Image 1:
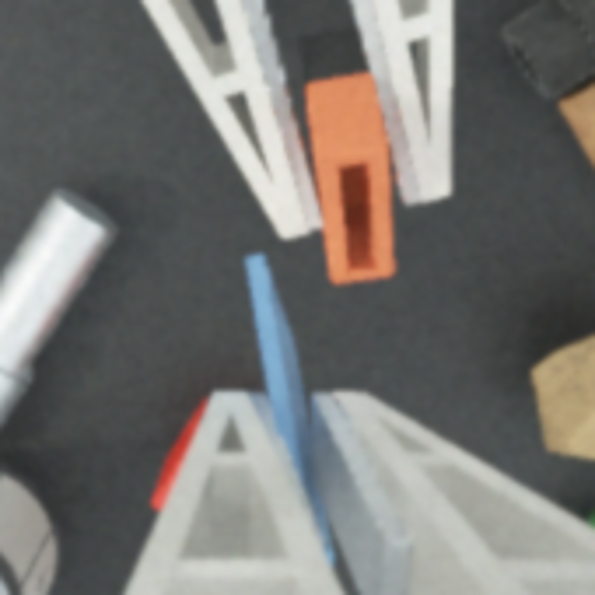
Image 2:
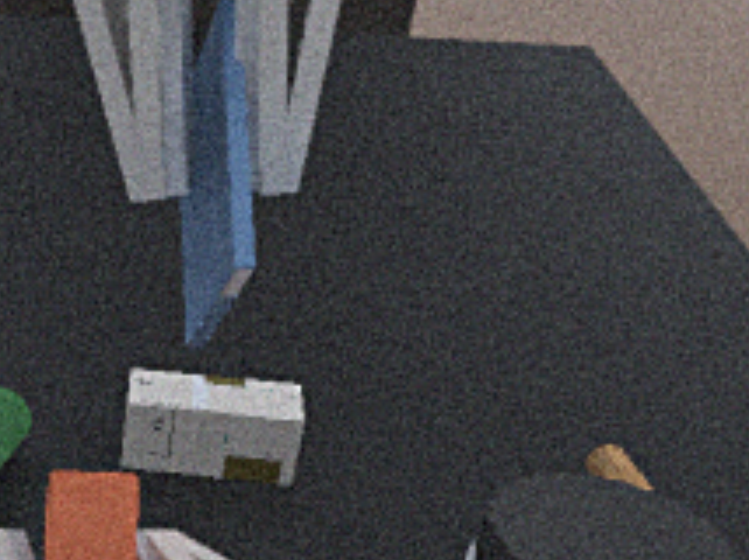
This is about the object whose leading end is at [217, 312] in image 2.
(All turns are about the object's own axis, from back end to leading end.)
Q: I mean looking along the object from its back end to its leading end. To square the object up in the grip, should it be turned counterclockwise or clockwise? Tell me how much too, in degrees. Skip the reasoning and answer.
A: 17 deg clockwise
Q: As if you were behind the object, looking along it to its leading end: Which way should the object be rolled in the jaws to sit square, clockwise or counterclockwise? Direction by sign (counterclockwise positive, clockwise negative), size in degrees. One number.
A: -17
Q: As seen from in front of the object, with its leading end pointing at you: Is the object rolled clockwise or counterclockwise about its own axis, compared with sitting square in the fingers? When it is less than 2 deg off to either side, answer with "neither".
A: clockwise
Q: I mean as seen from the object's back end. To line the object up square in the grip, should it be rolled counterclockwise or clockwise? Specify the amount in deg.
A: 17 deg clockwise
